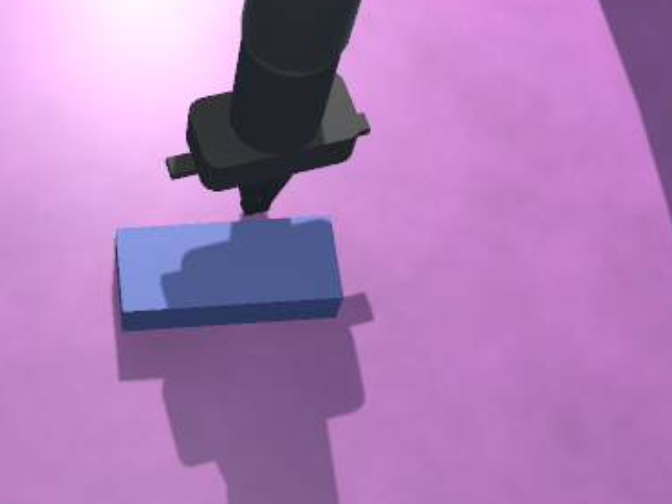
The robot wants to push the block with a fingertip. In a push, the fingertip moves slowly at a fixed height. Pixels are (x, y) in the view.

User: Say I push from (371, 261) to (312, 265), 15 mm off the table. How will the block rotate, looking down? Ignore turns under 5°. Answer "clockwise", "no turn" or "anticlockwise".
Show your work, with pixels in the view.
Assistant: In the view, it goes mostly left.
The center of mass is at (226, 273).
The push's line passes through the center of mass.
Pushing left, through the center of mass, slides it with almost no turn.
Answer: no turn
